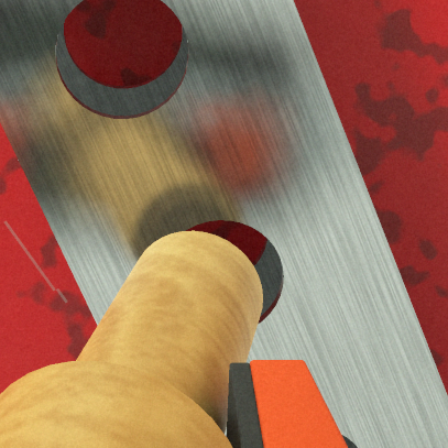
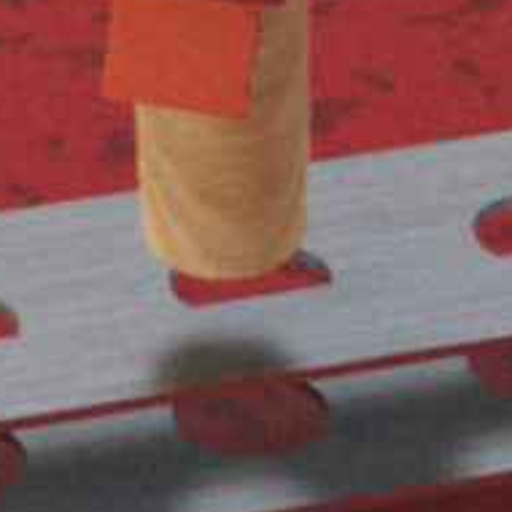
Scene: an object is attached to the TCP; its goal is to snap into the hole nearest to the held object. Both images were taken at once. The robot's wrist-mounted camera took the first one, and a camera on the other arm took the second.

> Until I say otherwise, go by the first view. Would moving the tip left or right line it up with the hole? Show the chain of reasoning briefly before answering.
Tip at (199, 286), hole at (220, 279)
Gap along the axis ≈ 7.4 mm
Pushed straight in, it lands at (196, 263)
Its miss has a component of 21.5 px left
Scale that way ≈ 7.3 px/mm
Offset = 21.5 / 7.3 = 2.9 mm
So: Right
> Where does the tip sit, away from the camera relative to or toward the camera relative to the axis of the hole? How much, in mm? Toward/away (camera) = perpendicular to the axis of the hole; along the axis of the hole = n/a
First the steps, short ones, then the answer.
The first view: tip at (199, 286), hole at (220, 279)
The second view: tip at (224, 234), hole at (250, 279)
Let g be the gap along the axis, d the offset away from the first view's camera, and s the offset to the right in the first view
s ≈ -2.9 mm
In the first view it looks 0.4 mm out along the axis: 0.42 g + 0.91 d + 0.02 s = 0.4
In the second view it looks 4.7 mm out along the axis: 0.86 g + 0.04 d + 0.51 s = 4.7
Solving: g = 7.3 mm, d = -2.9 mm
So: 2.9 mm toward
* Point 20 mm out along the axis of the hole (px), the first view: (234, 349)
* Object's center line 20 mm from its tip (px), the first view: (165, 361)
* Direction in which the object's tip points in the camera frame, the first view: [0.27, -0.27, 0.93]
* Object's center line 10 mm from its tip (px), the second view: (222, 165)
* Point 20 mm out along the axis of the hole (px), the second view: (249, 113)
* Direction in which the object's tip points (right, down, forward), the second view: [0.14, 0.72, 0.68]
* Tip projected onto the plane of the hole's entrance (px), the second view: (225, 295)
